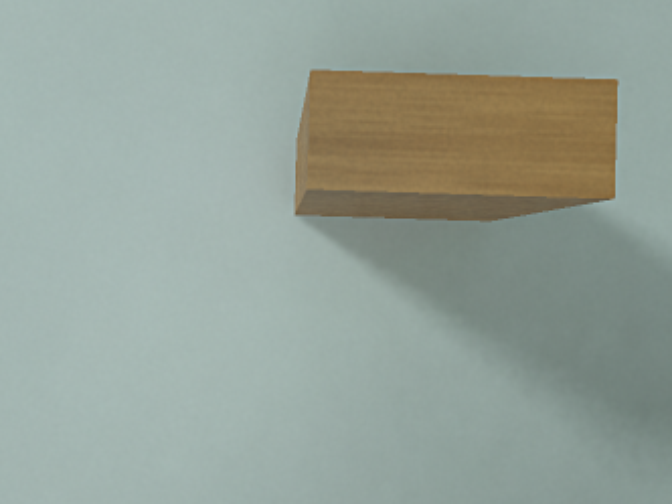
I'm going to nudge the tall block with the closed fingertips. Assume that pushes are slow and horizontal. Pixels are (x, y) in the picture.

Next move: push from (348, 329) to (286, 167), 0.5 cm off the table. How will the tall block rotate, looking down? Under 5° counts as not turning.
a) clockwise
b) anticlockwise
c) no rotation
a
